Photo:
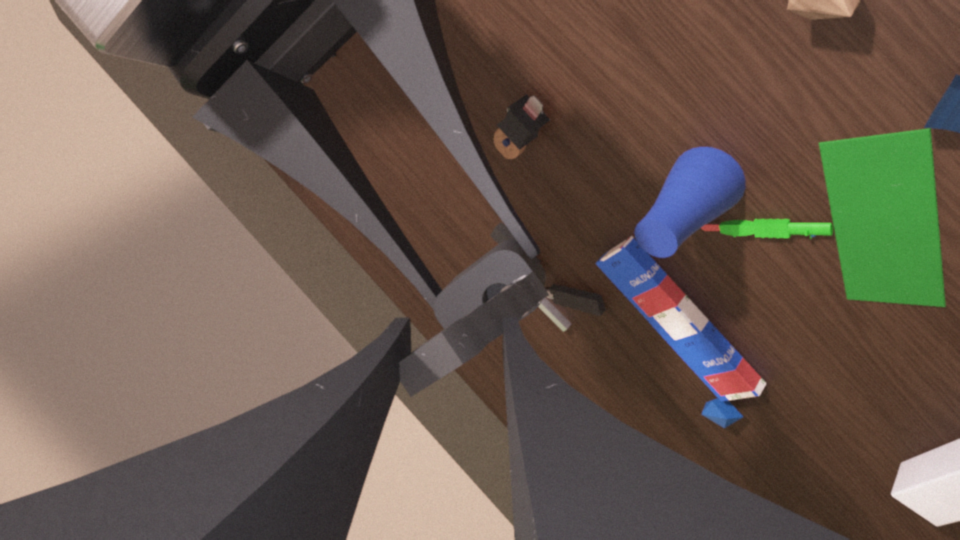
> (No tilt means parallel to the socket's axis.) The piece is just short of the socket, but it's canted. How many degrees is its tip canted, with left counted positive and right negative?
-15°

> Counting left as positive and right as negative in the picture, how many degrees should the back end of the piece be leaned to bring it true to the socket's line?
-15°

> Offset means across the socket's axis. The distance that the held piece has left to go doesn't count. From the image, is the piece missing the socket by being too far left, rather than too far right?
No

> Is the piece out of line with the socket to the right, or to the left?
right

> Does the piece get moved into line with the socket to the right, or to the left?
left

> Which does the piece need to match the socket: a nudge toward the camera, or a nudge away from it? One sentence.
It needs a nudge away from the camera.

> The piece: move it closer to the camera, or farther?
Farther

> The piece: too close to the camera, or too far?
Too close

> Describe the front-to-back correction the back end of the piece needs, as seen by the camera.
Leaning toward the camera

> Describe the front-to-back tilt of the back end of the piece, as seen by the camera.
Leaning away from the camera

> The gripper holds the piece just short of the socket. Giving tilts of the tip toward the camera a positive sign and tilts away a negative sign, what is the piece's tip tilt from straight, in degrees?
+8°
